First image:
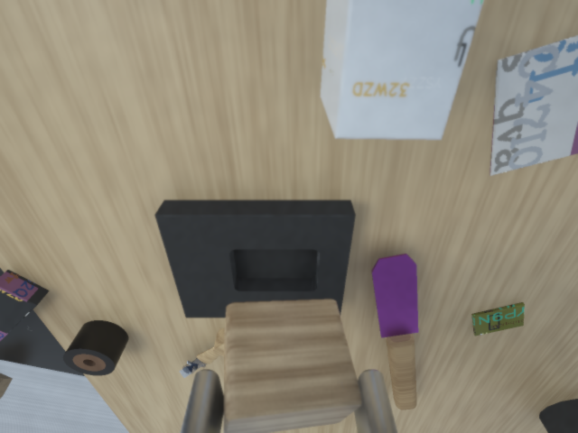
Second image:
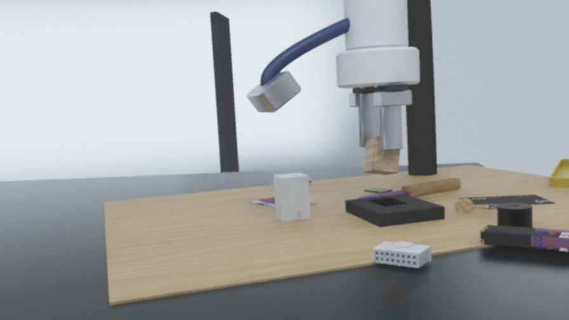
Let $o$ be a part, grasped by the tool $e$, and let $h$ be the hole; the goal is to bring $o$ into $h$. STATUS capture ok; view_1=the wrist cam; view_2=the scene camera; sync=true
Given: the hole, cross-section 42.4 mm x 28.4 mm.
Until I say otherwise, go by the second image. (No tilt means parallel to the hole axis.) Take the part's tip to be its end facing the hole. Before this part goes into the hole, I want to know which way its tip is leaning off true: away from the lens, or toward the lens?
Toward the lens

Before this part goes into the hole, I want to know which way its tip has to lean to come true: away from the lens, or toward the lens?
Away from the lens

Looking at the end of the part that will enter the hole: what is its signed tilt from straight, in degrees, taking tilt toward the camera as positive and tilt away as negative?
12°

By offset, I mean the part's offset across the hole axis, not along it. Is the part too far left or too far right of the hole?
left

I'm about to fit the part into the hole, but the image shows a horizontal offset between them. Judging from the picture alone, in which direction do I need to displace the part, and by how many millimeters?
Right, 6 mm.

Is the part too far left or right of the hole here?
left

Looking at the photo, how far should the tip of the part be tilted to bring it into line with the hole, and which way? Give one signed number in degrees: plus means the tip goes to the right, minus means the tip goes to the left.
7°

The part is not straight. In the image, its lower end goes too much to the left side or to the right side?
left
